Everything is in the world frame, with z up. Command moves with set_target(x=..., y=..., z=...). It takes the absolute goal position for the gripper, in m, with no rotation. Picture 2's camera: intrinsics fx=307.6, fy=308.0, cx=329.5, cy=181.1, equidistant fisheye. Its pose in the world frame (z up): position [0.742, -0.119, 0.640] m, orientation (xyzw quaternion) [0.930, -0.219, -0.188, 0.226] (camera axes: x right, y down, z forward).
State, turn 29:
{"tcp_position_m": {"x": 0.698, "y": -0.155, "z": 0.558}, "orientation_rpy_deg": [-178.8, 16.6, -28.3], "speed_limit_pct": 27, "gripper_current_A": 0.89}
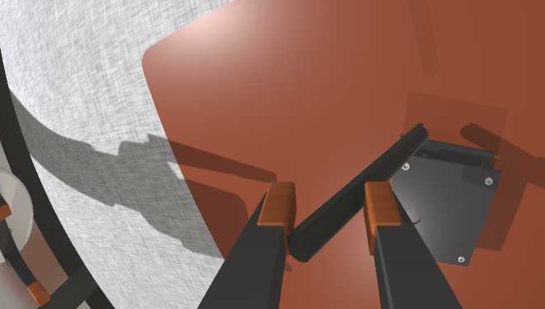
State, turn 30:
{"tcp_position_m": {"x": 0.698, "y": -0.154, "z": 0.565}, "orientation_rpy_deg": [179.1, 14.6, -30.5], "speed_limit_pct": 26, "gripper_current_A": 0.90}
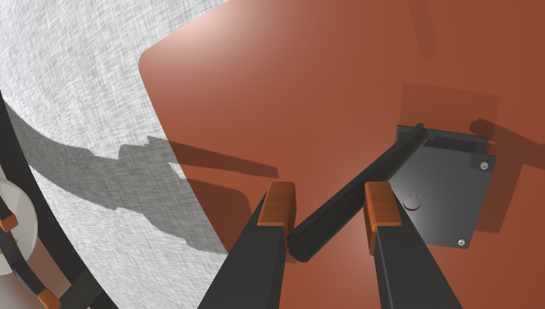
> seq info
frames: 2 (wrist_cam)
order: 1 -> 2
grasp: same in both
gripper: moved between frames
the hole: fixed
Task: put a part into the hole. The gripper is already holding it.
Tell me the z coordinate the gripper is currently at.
0.565 m

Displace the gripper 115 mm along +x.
set_target(x=0.813, y=-0.154, z=0.565)

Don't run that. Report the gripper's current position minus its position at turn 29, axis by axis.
{"x": 0.000, "y": 0.001, "z": 0.007}
